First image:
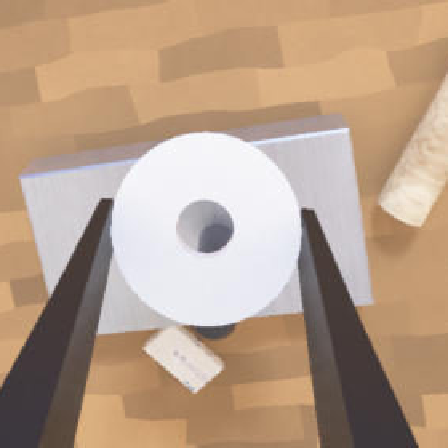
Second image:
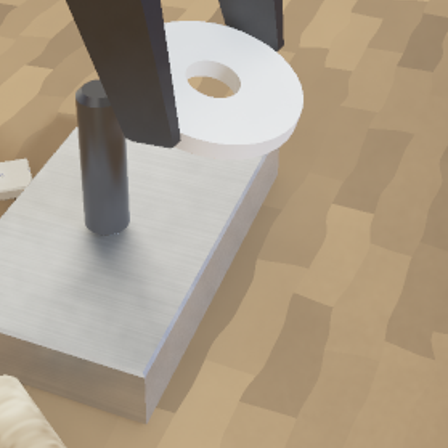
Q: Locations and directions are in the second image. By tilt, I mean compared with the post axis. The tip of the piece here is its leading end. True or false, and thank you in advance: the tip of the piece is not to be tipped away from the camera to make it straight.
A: True

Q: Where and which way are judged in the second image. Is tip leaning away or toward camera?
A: away

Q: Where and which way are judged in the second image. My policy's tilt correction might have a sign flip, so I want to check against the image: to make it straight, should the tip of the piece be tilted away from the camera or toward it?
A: The tip should be tilted toward the camera.

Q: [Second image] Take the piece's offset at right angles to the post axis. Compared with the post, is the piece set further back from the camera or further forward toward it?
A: Further forward

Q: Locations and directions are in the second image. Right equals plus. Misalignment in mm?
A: 30.6 mm

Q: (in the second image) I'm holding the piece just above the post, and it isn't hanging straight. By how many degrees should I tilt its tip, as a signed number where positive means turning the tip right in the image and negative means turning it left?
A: 13°
